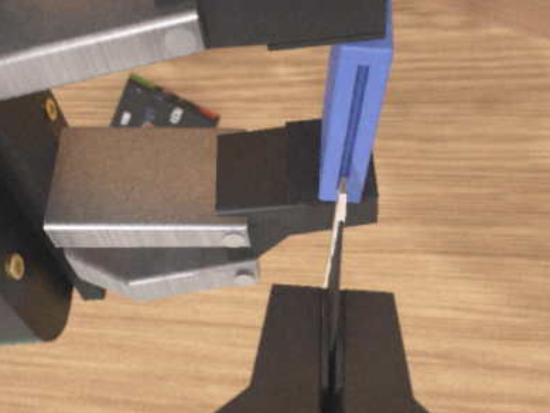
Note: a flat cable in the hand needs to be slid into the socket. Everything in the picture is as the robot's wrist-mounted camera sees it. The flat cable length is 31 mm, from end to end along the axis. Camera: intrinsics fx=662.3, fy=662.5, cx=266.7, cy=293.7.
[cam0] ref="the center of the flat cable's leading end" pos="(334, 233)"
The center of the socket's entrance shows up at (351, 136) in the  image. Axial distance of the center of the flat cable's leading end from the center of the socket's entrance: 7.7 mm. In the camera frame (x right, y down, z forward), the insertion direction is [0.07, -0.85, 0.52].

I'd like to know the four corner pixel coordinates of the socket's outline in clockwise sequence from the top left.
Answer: (358, 66), (369, 67), (345, 192), (336, 191)
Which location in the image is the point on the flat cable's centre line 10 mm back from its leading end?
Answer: (331, 275)
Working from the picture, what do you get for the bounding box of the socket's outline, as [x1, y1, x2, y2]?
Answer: [336, 66, 369, 192]
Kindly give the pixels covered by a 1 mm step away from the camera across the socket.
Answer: 4.3
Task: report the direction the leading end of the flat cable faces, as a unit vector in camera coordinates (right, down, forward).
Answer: [0.11, -0.80, 0.59]
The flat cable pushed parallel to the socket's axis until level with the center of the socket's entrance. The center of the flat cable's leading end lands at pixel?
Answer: (335, 200)
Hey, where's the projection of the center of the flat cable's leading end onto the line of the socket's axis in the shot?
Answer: (351, 170)
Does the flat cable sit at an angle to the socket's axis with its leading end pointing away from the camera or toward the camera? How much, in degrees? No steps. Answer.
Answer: Away, 5°
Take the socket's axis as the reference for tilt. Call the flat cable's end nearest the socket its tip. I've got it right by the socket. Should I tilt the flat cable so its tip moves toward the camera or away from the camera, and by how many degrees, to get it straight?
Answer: Tip toward the camera, 5°
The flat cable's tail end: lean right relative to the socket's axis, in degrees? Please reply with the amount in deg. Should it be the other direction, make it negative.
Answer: -2
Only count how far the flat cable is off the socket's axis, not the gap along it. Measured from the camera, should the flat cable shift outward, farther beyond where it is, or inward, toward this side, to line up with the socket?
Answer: Inward
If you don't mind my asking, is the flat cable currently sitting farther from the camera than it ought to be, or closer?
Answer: farther
